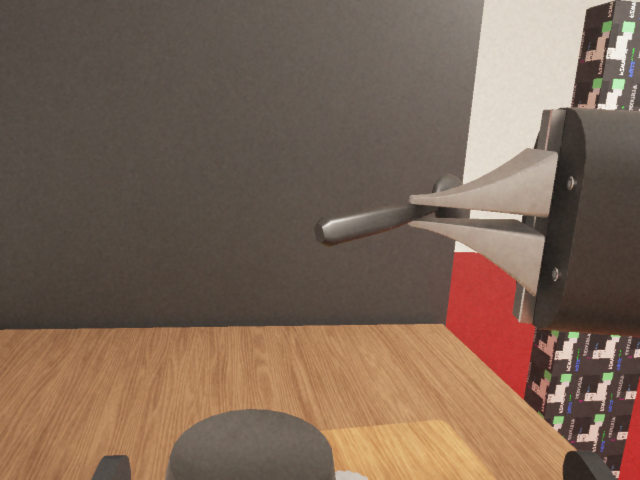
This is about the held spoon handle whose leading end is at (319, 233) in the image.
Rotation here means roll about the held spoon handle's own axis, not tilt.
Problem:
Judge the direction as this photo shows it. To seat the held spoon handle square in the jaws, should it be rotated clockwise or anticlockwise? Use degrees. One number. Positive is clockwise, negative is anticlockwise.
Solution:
19
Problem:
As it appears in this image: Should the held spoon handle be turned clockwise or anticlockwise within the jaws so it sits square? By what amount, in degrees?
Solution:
Clockwise, 19°
